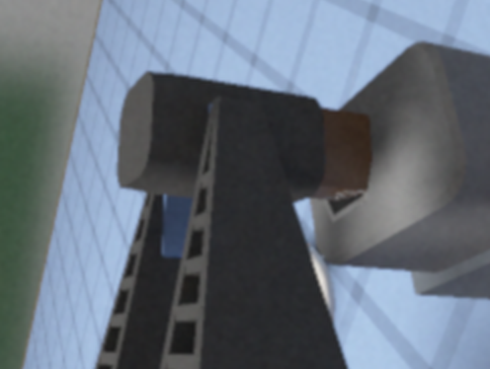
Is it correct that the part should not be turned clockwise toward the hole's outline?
Yes

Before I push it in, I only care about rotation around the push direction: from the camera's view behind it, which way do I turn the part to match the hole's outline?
Counterclockwise

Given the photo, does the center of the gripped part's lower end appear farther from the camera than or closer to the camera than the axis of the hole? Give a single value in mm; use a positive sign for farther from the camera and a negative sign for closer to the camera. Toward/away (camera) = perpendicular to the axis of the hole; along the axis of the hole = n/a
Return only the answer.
-2.8

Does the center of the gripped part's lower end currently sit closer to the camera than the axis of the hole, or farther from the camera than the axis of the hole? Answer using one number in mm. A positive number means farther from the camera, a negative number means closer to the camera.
-2.8
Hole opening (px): [342, 171]
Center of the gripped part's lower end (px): [351, 160]
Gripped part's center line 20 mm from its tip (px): [257, 147]

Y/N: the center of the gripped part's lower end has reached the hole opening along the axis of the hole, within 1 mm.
Yes
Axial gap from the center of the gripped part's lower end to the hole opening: 0.2 mm
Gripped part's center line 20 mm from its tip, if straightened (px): [257, 147]
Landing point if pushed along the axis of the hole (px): [351, 160]
